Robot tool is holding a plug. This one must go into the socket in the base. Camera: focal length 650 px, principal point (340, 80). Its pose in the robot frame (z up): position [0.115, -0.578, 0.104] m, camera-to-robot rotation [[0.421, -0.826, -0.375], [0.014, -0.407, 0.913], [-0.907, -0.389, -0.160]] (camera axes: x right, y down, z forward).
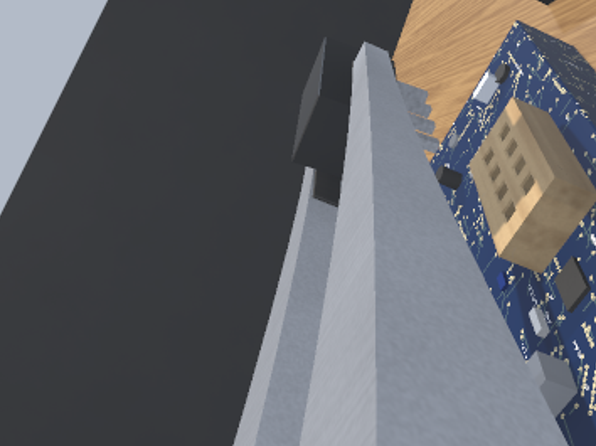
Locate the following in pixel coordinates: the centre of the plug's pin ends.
(424, 133)
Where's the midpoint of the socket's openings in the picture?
(505, 169)
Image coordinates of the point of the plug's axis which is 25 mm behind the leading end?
(325, 99)
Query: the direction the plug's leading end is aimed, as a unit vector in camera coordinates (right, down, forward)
[0.94, 0.33, 0.13]
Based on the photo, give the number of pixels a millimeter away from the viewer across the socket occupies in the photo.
1.8
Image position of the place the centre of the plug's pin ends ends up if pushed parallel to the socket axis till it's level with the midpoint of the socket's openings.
(505, 168)
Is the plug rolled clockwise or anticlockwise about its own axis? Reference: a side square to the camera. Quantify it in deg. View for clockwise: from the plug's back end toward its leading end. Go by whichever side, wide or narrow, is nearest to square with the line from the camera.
Clockwise, 26°
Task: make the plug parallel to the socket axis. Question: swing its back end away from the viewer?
No
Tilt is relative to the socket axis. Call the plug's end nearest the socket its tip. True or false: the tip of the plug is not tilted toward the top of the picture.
False
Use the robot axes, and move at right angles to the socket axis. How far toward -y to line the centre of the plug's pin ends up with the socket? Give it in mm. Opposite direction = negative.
0.6
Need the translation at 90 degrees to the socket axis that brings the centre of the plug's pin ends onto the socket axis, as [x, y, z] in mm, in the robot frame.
[0.0, -0.6, 0.0]
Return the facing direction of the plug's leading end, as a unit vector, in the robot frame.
[0.07, 0.00, -1.00]
